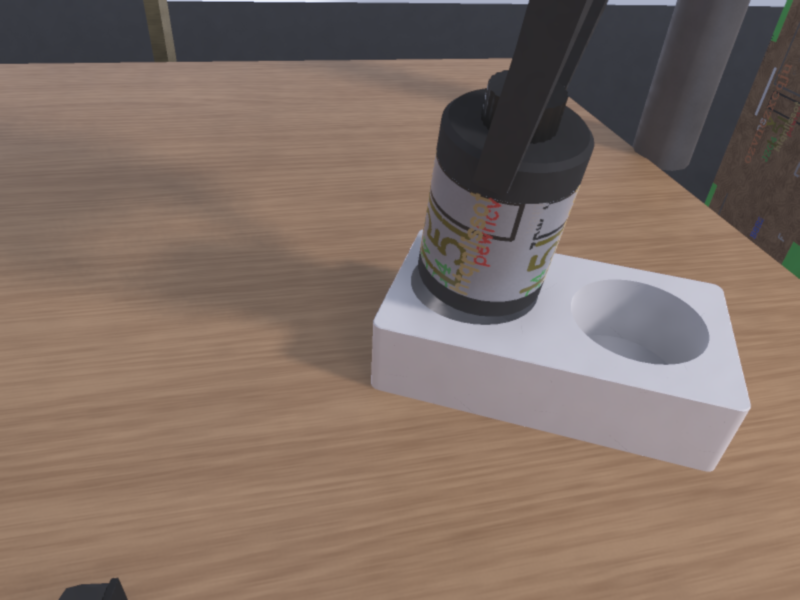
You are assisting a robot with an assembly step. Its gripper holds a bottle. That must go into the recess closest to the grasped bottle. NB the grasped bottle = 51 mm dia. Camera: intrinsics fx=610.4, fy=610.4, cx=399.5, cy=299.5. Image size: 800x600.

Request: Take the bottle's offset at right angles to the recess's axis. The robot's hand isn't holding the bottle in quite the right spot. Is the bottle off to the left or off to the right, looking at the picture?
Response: It's off to the right.
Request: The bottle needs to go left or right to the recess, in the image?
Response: Left
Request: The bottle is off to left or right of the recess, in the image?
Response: Right
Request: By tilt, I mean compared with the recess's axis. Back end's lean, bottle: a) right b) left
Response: a
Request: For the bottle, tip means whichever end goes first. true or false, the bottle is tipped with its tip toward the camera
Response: false
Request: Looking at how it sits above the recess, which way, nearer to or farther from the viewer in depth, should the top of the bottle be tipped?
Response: Away from the viewer
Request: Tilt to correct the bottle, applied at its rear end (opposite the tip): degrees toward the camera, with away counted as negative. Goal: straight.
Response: -8°
